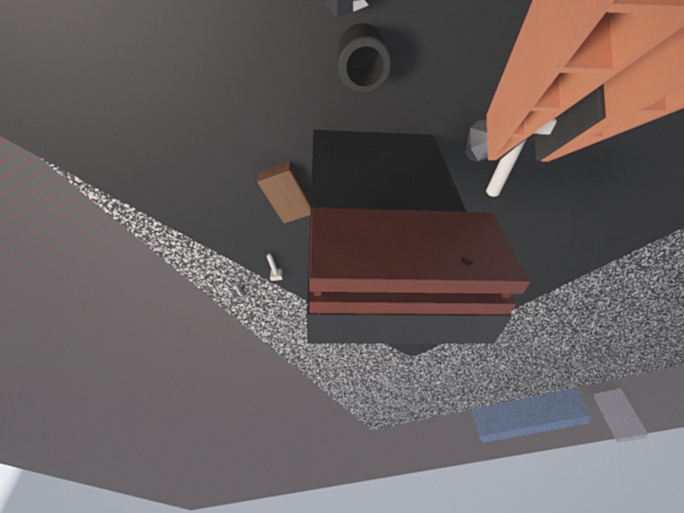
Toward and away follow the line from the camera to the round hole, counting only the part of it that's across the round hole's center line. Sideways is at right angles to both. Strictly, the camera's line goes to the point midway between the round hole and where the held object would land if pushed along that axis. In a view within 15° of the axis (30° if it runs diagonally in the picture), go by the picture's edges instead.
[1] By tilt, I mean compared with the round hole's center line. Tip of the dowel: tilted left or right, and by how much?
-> Left by 2°

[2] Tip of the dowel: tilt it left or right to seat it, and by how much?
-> Right by 2°

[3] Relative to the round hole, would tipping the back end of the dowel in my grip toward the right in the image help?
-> No

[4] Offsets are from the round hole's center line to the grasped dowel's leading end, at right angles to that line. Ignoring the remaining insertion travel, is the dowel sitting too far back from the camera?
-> Yes.

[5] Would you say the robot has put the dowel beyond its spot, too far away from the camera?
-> Yes

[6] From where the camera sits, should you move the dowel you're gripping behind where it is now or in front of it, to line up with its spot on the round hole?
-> In front

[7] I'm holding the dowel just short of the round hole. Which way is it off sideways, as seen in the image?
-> Left.

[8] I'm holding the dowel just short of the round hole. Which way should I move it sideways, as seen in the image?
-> Right.
